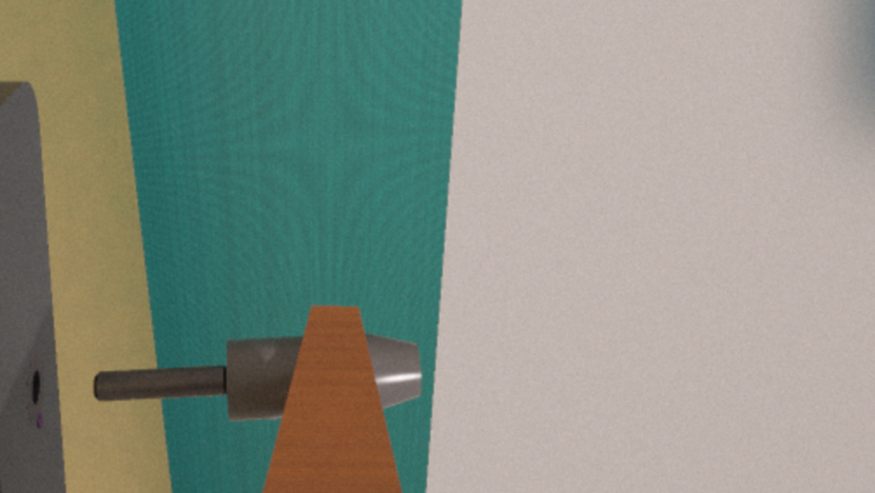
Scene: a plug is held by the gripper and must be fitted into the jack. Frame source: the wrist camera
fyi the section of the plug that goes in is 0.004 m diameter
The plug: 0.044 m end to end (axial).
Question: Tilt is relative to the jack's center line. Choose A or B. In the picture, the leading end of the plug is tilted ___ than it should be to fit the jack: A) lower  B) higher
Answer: A
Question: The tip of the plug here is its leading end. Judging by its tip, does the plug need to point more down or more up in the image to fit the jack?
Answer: up
